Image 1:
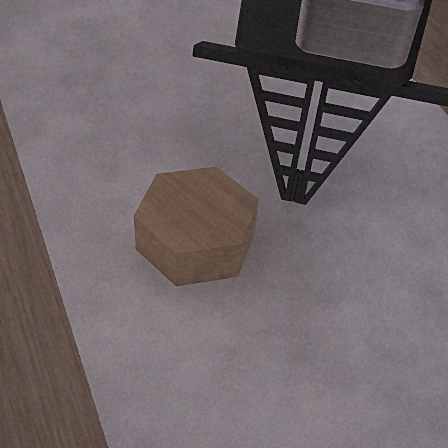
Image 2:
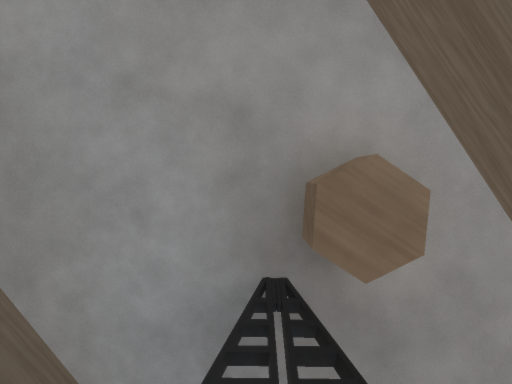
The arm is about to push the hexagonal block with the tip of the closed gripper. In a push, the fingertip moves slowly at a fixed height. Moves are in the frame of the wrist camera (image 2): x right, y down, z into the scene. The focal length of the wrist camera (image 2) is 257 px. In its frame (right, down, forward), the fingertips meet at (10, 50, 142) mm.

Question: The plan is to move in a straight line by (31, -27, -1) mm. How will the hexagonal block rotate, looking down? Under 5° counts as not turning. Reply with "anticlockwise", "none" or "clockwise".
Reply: none

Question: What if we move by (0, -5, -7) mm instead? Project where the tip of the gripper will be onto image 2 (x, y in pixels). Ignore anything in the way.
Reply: (276, 276)

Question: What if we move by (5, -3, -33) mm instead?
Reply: (292, 302)

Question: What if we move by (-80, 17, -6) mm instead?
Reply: (124, 318)

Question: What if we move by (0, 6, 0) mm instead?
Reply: (274, 292)
